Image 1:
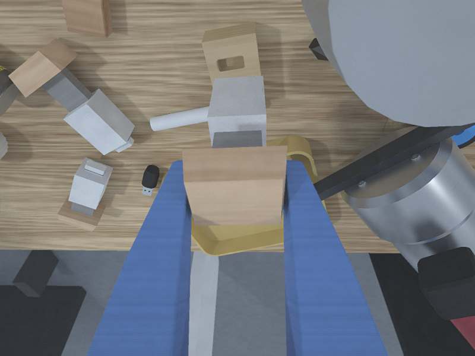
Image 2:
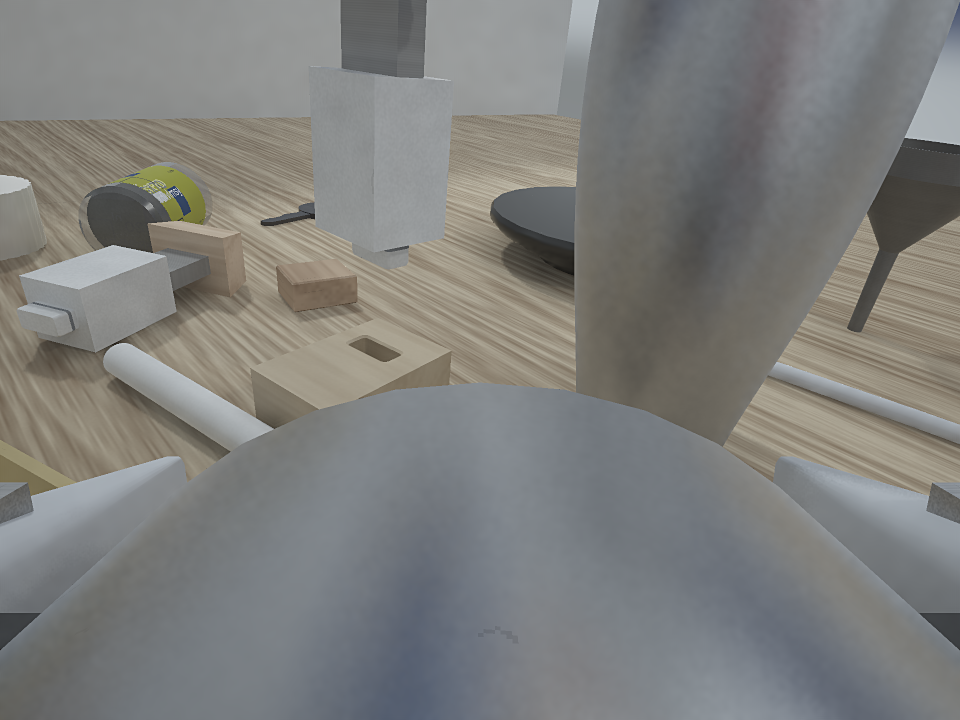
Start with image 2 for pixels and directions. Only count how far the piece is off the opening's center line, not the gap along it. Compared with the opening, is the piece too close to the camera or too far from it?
Too close
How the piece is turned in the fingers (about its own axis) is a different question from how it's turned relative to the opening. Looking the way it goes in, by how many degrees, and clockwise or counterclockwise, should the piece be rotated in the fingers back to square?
It should be rotated 3.9° clockwise back to square.
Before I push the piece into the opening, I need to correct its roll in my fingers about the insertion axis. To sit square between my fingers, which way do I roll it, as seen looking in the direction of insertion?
Clockwise
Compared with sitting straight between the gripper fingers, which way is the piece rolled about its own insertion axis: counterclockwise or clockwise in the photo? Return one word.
counterclockwise
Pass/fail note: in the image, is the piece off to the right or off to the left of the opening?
Off to the right
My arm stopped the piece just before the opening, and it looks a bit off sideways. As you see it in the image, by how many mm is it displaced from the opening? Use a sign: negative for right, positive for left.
-1.4 mm
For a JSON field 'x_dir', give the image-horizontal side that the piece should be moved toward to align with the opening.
left
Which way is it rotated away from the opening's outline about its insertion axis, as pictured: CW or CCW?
CW
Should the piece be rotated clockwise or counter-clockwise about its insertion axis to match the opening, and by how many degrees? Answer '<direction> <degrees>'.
counter-clockwise 6.1
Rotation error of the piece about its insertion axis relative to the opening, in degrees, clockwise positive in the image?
+6.1
